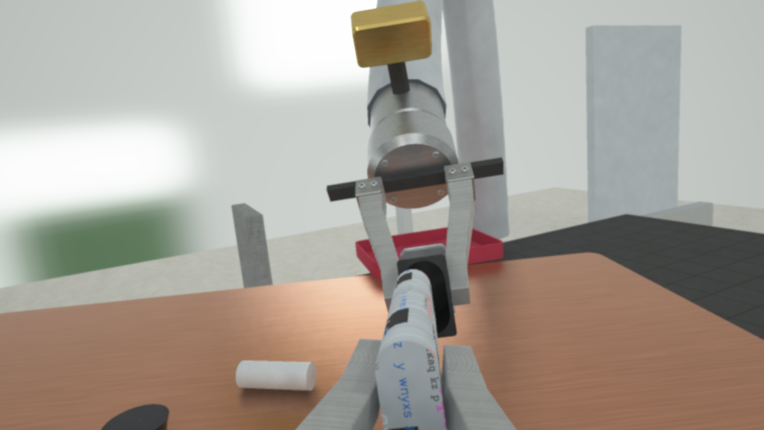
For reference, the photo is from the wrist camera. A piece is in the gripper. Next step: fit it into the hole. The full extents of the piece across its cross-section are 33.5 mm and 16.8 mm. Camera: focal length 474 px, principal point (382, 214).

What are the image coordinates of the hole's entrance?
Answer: (426, 298)
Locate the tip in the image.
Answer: (415, 303)
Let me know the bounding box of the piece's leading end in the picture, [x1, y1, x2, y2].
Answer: [395, 269, 435, 337]
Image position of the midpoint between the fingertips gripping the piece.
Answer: (413, 360)
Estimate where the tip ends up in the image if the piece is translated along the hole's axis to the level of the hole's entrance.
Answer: (416, 299)
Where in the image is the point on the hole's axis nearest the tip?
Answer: (426, 302)
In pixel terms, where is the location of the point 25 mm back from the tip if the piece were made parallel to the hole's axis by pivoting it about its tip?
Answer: (413, 315)
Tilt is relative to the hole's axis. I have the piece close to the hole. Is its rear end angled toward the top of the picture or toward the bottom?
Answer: Bottom
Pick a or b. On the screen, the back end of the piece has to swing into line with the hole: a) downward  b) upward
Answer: b
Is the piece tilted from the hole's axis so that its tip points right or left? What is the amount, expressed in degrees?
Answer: 2 deg left
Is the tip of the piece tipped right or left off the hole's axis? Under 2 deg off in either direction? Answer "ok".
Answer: ok
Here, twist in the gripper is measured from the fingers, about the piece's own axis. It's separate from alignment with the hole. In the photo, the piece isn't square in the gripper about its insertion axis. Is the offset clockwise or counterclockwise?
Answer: Counterclockwise
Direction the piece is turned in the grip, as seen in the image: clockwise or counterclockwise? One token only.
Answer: counterclockwise
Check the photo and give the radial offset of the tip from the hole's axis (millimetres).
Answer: 5.2
